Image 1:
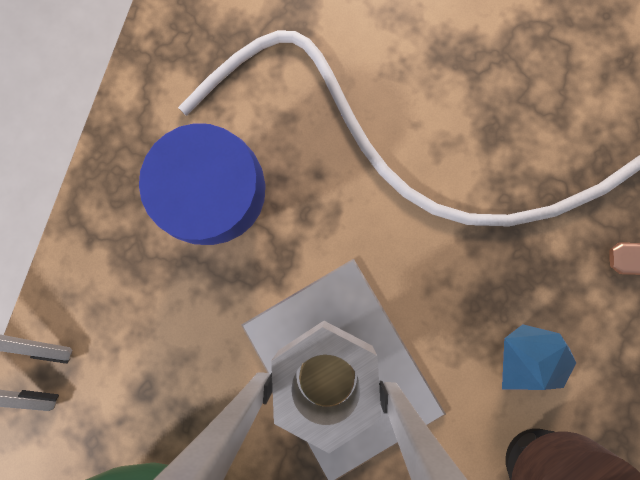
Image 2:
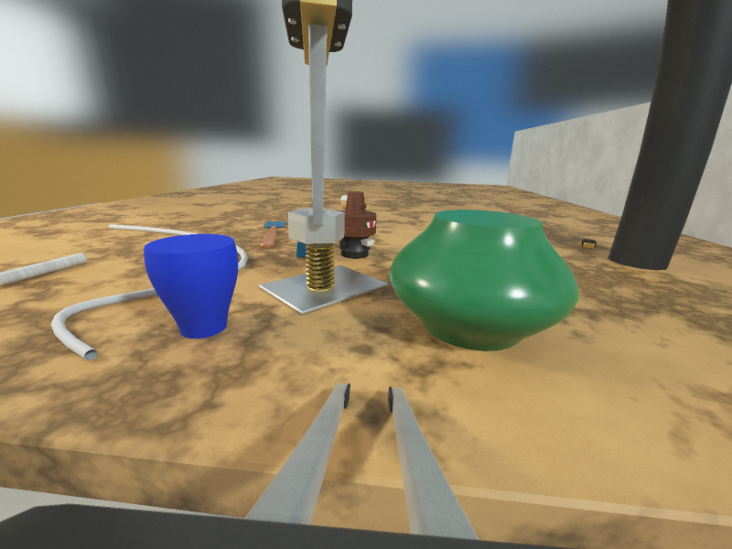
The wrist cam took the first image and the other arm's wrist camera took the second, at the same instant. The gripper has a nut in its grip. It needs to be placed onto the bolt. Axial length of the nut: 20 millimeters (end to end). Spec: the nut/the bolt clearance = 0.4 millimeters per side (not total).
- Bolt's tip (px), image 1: [326, 378]
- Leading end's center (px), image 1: [326, 375]
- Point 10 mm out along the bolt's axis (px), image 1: [326, 384]
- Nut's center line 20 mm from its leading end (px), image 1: [325, 389]
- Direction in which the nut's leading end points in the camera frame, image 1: [0.03, 0.08, 1.00]
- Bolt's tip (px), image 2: [320, 243]
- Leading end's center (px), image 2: [317, 237]
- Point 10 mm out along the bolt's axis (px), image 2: [319, 231]
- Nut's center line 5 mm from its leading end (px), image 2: [317, 231]
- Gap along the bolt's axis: 5 mm
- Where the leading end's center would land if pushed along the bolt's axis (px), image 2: [317, 243]
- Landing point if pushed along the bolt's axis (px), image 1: [327, 372]

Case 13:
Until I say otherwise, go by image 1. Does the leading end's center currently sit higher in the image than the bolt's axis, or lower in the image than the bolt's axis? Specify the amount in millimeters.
Higher, 2 mm

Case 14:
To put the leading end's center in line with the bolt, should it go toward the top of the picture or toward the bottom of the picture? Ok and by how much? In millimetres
Down, 2 mm
